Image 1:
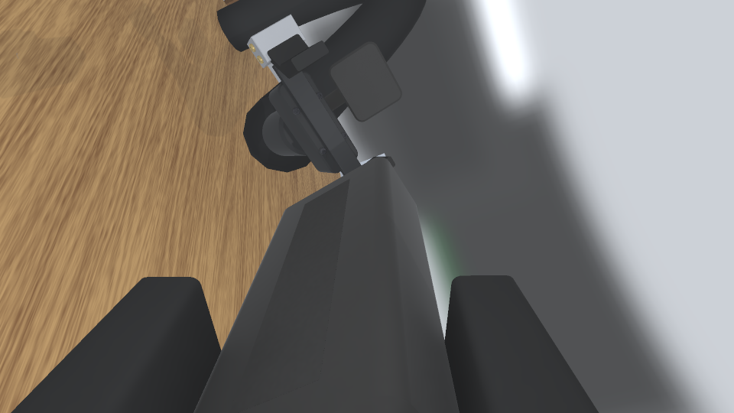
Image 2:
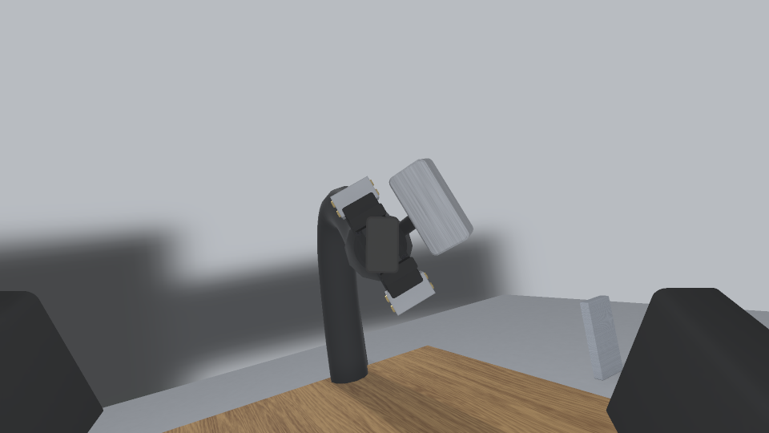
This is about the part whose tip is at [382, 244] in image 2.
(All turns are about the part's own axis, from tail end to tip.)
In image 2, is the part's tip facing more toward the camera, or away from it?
toward

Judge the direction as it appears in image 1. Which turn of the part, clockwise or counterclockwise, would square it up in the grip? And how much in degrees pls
clockwise, 31°
